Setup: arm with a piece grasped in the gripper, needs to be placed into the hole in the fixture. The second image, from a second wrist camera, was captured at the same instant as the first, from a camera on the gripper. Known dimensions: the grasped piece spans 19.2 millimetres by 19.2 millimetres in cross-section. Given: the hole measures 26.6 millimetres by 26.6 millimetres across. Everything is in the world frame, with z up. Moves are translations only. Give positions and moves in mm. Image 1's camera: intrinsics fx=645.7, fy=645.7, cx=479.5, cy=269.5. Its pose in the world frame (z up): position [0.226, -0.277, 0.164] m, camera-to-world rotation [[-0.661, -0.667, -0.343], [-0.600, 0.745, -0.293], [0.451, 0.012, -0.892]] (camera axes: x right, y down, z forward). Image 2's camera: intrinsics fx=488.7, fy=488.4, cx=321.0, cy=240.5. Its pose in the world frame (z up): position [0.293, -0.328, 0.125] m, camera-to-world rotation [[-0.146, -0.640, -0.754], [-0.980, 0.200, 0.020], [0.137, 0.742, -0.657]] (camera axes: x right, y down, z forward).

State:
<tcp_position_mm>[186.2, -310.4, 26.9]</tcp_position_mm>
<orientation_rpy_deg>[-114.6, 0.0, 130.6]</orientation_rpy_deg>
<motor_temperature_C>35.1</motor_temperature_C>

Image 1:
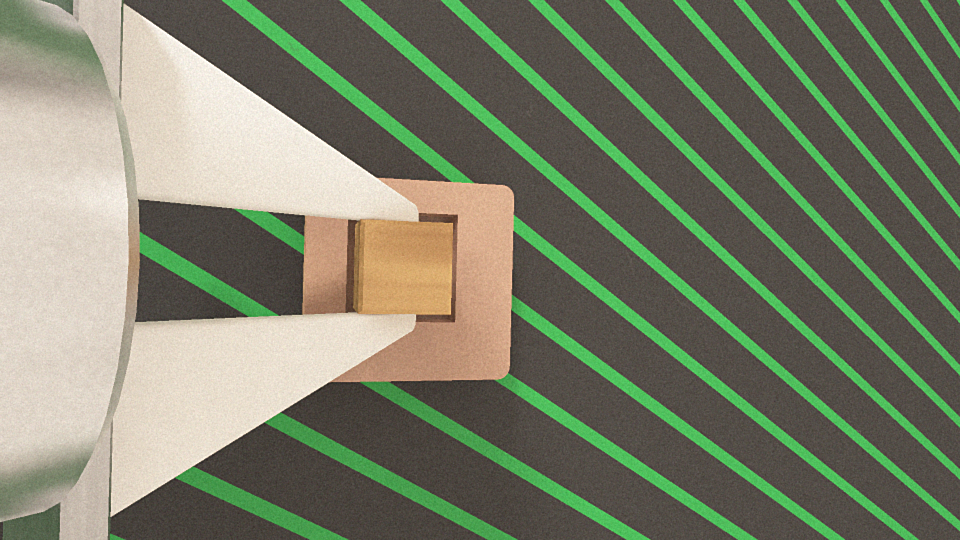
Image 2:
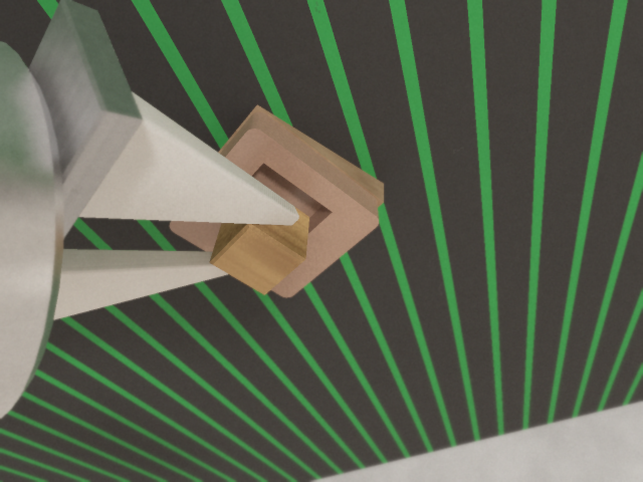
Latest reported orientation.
[-114.6, 0.0, 130.6]

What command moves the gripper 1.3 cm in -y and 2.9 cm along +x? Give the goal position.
[215.2, -323.4, 26.9]
